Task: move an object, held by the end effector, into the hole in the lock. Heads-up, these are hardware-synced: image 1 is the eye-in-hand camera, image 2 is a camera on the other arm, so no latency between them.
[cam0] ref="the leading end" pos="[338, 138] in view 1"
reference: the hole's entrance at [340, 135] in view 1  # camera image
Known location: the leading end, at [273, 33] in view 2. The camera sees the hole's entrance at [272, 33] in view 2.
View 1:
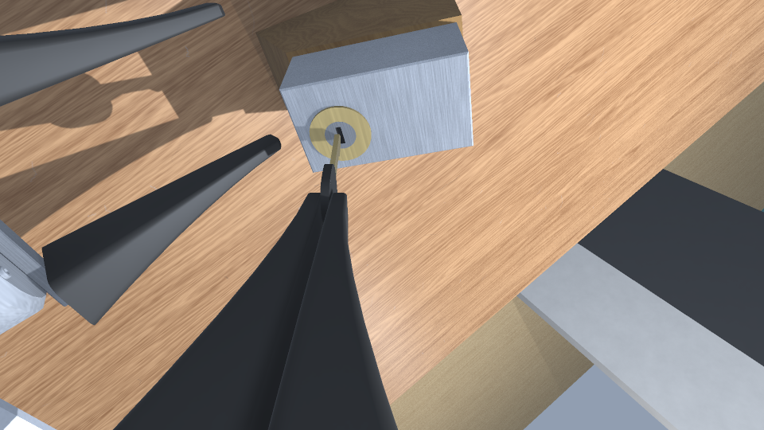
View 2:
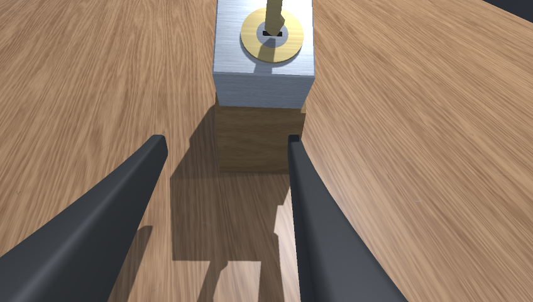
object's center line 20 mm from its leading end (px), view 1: [334, 164]
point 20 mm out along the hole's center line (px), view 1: [336, 161]
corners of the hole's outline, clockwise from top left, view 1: [335, 127], [340, 126], [345, 143], [340, 143]
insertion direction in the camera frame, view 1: [0.00, -0.69, 0.72]
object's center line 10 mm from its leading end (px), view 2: [275, 18]
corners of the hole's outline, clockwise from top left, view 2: [262, 30], [282, 31], [282, 36], [262, 35]
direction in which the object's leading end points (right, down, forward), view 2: [-0.06, 0.25, 0.97]
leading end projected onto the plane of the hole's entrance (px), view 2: [273, 35]
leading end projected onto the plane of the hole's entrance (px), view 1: [338, 136]
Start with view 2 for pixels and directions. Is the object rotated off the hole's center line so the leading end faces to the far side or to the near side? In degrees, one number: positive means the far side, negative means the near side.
0
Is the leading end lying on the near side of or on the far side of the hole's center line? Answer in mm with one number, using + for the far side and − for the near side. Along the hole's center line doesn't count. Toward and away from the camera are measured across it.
-1.0
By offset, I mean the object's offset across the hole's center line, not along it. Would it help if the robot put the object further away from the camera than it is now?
Yes
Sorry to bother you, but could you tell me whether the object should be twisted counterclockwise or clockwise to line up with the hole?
Counterclockwise
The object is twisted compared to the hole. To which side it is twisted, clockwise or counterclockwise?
Clockwise
